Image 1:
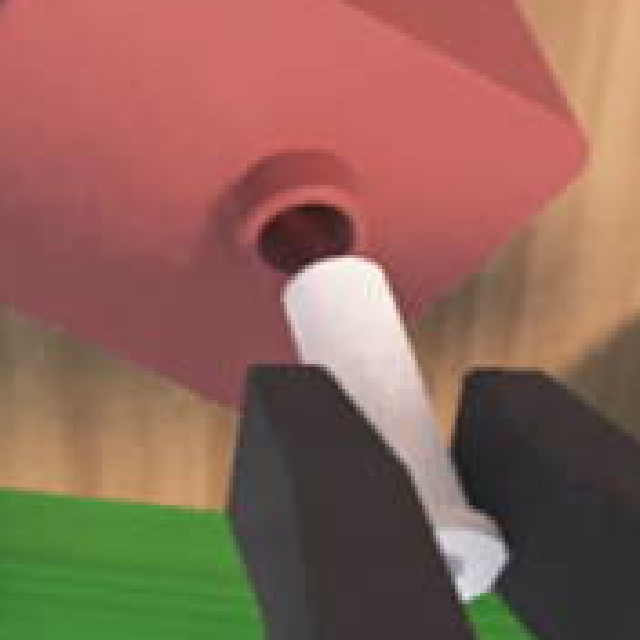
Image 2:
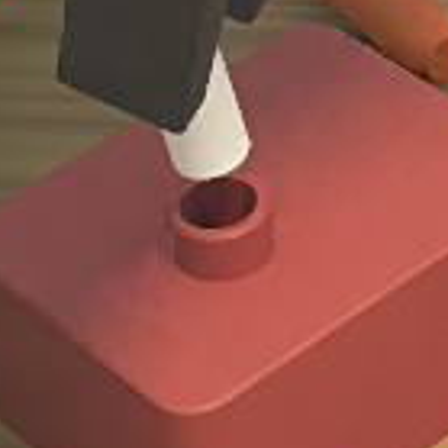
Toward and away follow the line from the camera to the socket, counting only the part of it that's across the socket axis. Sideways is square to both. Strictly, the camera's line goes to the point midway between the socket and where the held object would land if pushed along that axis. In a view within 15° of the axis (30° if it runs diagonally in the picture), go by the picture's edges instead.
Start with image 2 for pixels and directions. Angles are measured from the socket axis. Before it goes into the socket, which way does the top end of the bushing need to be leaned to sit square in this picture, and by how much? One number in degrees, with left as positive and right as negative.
-8°

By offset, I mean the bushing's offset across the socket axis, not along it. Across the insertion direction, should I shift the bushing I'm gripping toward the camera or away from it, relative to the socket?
I should shift it away from the camera.

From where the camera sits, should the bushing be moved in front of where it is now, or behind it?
behind
